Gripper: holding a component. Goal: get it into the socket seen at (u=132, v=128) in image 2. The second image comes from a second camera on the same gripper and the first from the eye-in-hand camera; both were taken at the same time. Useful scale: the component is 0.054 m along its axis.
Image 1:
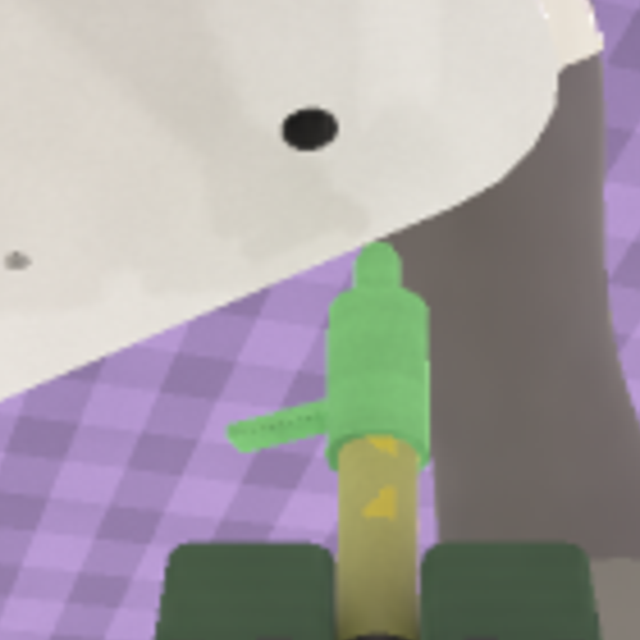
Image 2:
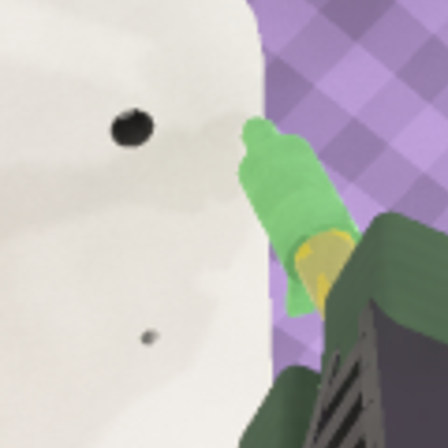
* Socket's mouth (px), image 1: [309, 129]
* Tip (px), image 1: [377, 250]
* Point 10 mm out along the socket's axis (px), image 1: [323, 221]
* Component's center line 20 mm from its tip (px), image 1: [377, 465]
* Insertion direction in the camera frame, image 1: [-0.13, -0.74, 0.66]
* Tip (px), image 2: [254, 125]
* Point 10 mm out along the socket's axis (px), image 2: [155, 180]
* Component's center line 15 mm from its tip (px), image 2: [307, 223]
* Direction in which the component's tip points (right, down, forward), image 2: [-0.39, -0.61, 0.69]
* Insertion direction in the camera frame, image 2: [-0.35, -0.48, 0.80]
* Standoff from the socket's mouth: 3.2 mm
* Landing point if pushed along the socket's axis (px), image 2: [245, 110]
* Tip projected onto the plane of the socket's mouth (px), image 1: [372, 222]
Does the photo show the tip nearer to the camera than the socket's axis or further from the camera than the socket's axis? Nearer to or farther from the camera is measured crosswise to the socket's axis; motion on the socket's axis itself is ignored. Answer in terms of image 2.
Further
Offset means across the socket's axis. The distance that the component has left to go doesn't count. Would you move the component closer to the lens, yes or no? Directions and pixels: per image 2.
Yes
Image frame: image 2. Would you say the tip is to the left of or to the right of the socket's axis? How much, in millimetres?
10.9 mm right
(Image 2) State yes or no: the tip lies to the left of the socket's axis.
No
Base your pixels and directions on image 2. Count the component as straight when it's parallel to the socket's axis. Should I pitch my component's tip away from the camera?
Yes.
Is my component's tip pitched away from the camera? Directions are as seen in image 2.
No.
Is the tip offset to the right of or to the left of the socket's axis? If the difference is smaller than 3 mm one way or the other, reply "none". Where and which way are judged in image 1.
Right
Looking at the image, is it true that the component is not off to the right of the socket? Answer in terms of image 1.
No
